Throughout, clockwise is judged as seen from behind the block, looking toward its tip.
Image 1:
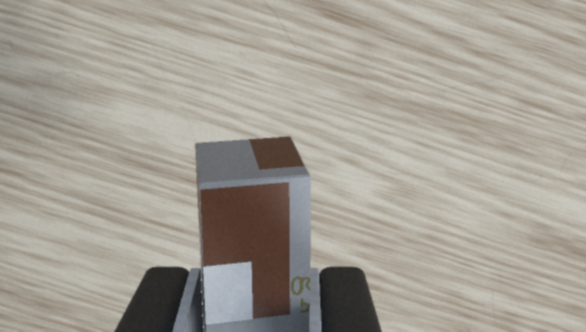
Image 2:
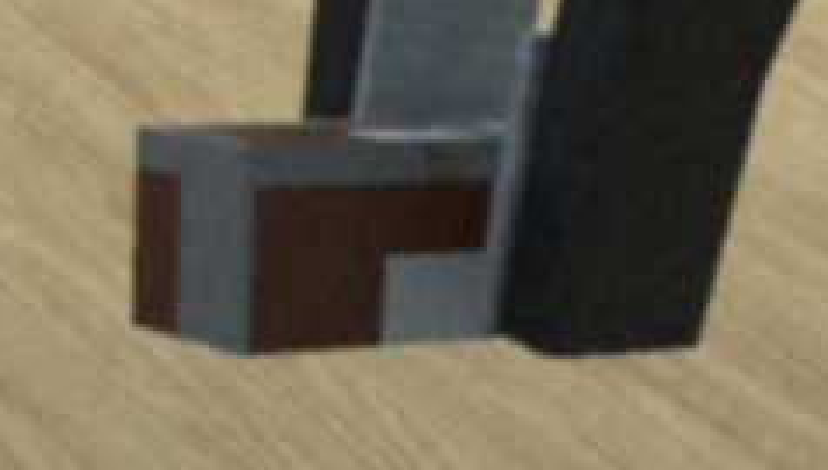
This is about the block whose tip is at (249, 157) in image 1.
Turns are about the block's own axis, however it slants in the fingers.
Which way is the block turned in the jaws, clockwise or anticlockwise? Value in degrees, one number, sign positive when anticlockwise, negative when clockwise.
-11
